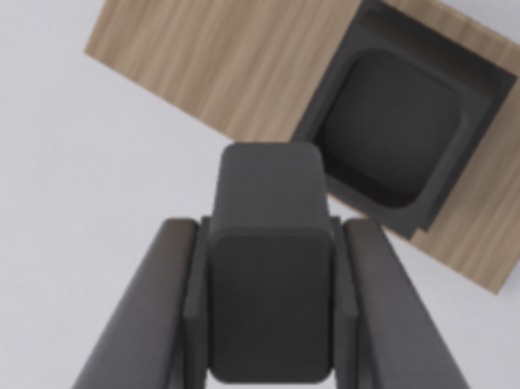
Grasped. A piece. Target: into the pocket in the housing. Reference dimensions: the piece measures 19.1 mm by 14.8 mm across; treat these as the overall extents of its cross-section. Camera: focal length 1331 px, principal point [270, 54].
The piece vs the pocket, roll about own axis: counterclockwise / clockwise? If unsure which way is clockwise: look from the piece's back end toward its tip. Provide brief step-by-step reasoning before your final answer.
Across its tip, its midline runs from [226, 203] to [315, 203]
Matched to the pocket, that would run from [231, 184] to [310, 222]
So it's rolled about 27° counterclockwise
Answer: Counterclockwise
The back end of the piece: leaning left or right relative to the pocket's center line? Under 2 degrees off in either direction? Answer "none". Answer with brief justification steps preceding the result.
Tip at [270, 203]
30 mm back along its center line: [270, 269]
If it were straight, that would be at [196, 294]
The difference has a component of 70.5 px right
At about 7.52 px/mm, that's 70.5 / 7.52 = 9.4 mm
Its back end leans asin(9.4 / 30) = 18° that way, so its tip points left
Answer: Right
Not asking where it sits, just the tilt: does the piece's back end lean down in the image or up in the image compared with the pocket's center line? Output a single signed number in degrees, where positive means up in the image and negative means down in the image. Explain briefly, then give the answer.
Tip at [270, 203]
30 mm back along its center line: [270, 269]
If it were straight, that would be at [196, 294]
The difference has a component of 29.4 px up in the image
At about 7.14 px/mm, that's 29.4 / 7.14 = 4.1 mm
Its back end leans asin(4.1 / 30) = 8° that way, so its tip points down in the image
Answer: +8
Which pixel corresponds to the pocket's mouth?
[383, 134]
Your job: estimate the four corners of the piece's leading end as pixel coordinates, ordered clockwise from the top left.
[226, 146], [315, 146], [315, 260], [226, 260]
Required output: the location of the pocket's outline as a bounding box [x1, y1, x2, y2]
[299, 43, 471, 223]
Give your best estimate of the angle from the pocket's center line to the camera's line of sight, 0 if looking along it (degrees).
24 degrees
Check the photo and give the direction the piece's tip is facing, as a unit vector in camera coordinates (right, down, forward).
[0.00, -0.16, 0.99]
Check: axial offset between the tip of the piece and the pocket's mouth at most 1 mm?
No
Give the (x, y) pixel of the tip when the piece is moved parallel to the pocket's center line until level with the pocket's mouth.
[333, 127]
